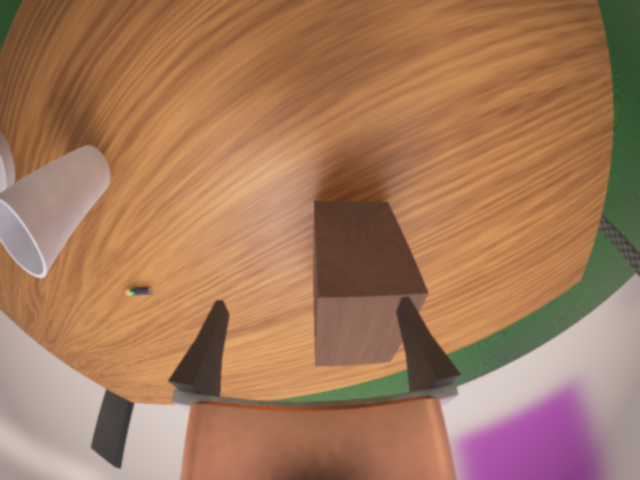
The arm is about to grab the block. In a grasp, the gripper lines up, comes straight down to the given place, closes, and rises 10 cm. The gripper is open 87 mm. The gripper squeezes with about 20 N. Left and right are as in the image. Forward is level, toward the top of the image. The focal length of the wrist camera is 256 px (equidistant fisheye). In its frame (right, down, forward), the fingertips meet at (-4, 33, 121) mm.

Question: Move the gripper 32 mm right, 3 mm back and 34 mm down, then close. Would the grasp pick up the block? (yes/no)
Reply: yes

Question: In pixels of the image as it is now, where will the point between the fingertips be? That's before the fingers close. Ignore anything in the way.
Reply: (365, 263)
